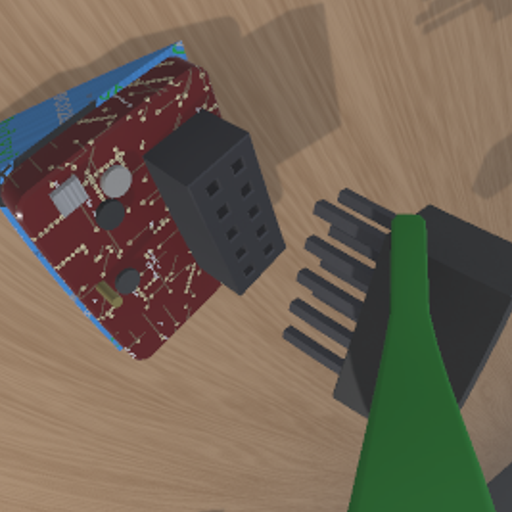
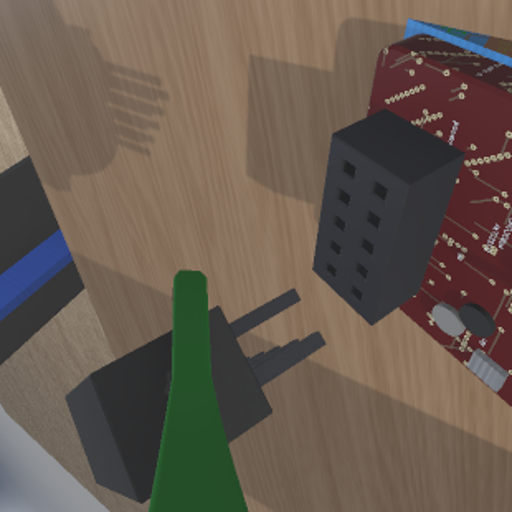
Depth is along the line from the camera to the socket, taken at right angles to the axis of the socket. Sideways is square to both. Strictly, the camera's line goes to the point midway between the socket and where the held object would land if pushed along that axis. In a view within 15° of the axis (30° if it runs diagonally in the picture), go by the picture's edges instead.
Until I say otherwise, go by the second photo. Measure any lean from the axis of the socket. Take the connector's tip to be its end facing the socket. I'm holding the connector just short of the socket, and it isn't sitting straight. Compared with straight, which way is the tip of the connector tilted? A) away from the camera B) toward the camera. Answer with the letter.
A
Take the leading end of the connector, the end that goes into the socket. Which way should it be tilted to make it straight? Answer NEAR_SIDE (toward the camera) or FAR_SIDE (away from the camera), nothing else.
NEAR_SIDE
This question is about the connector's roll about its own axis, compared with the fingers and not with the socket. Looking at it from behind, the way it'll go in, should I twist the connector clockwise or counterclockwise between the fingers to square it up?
counterclockwise
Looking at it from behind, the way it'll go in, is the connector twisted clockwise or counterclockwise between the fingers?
clockwise
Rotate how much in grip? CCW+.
+26°
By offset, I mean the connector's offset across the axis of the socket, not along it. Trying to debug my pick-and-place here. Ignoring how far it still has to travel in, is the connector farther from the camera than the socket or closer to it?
Farther
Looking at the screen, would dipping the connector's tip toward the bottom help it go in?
No
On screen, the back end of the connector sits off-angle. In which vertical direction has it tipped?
Up
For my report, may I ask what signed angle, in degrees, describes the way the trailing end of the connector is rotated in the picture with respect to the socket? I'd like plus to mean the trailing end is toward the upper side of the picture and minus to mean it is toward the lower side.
+2°
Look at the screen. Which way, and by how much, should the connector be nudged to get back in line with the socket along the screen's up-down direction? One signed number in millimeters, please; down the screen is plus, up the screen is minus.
-8 mm
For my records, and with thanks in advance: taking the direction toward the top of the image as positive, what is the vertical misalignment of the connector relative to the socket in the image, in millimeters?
-8 mm
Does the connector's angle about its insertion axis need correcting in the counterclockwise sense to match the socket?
Yes.
